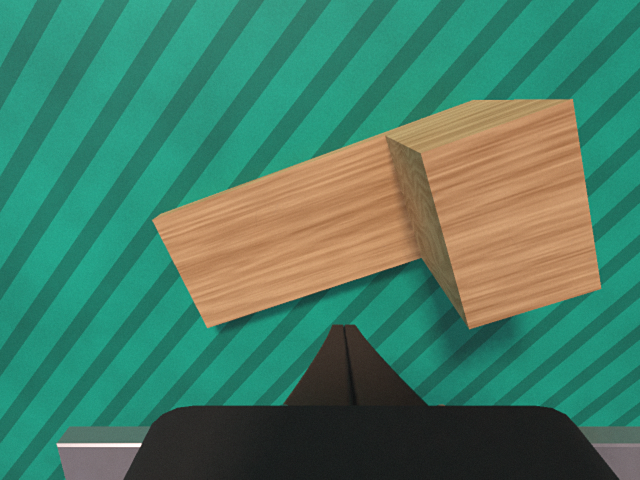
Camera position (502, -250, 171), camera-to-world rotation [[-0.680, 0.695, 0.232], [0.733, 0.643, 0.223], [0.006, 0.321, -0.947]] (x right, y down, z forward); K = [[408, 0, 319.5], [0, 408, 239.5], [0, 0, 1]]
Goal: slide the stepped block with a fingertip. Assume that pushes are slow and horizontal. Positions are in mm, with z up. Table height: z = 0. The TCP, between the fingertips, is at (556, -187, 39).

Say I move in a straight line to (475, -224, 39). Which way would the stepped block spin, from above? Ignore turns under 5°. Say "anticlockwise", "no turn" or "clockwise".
clockwise
